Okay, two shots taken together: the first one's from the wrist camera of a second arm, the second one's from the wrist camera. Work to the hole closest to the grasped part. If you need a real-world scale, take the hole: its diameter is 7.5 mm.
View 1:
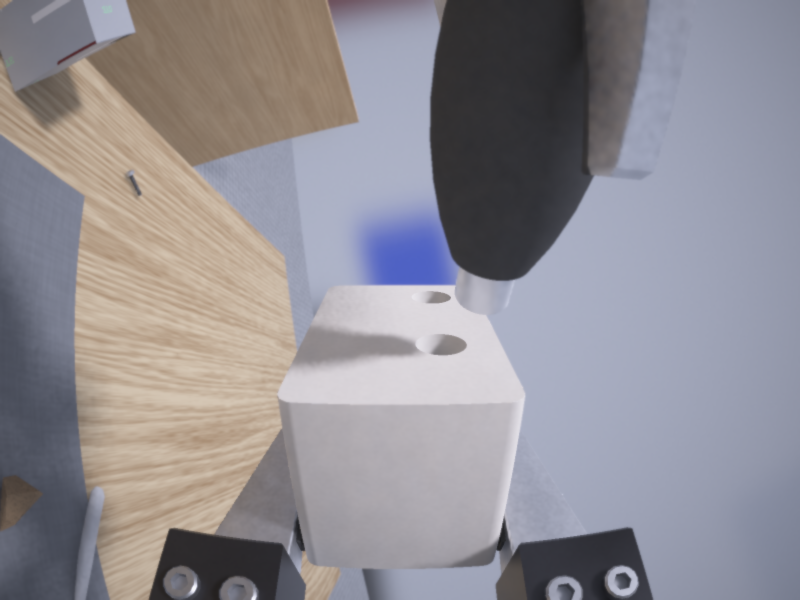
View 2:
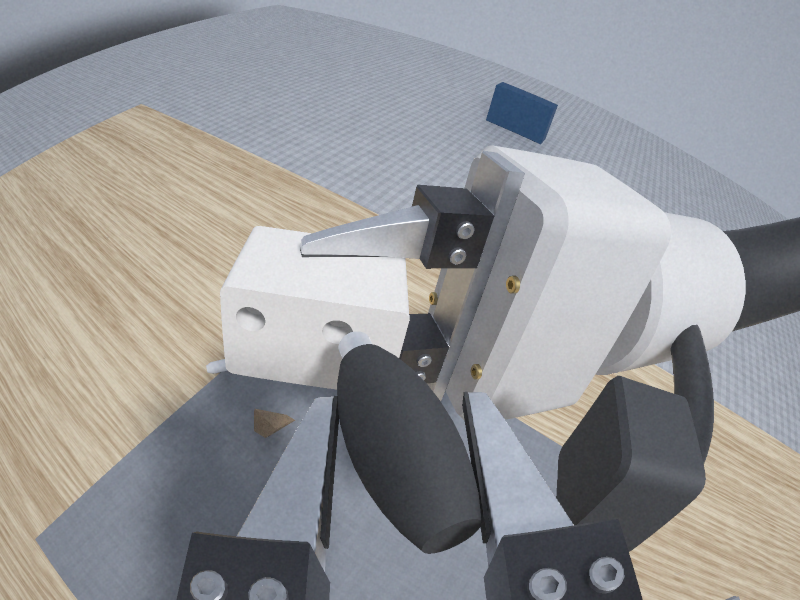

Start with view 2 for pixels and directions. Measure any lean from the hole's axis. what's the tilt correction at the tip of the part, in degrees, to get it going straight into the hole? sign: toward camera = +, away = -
+3.8°
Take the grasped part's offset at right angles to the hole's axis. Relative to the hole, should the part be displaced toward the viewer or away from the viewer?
Away from the viewer
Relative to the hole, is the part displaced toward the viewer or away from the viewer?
Toward the viewer
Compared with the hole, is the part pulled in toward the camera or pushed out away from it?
Pulled in
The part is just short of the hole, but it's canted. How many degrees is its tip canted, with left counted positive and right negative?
+20.2°
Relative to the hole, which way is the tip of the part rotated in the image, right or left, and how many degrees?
Left, 20.2 degrees
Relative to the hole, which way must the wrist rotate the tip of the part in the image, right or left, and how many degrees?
Right, 20.2 degrees
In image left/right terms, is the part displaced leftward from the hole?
No
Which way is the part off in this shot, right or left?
It's off to the right.
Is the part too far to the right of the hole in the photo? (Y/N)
Y
